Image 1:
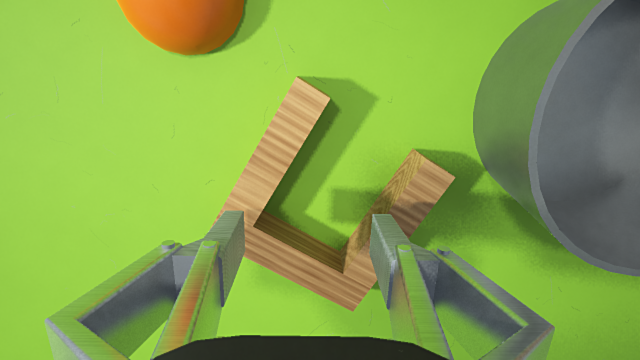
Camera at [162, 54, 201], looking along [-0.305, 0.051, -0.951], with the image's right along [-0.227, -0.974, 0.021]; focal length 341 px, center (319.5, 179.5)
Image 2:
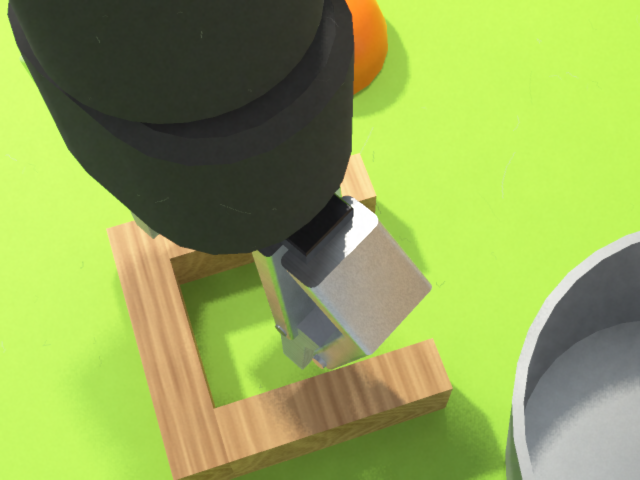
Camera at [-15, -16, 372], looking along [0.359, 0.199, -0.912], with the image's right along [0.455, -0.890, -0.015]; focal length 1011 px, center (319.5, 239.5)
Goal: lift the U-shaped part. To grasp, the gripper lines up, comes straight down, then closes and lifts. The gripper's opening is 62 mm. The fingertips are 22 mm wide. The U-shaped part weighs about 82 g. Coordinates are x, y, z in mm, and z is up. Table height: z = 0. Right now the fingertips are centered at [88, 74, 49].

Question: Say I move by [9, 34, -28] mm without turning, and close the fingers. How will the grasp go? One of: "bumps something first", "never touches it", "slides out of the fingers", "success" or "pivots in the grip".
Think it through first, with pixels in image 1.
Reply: Open fingertips: [191, 207] and [301, 209]
Their height above the table: 21 mm
Way in: clear.
The fingers overlap it by 6 mm from their tips.
Width at the pads: 33 mm
Once gripped, the pads press on it head-on.
Weight: about 82 g
Center of mass: [318, 211], 44 mm horizontally from the middle of where it's gripped
The pads can hold that.
Answer: success

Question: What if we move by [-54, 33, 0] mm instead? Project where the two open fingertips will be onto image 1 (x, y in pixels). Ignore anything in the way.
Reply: [215, 333] and [329, 334]

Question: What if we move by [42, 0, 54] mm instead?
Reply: [168, 188] and [374, 194]
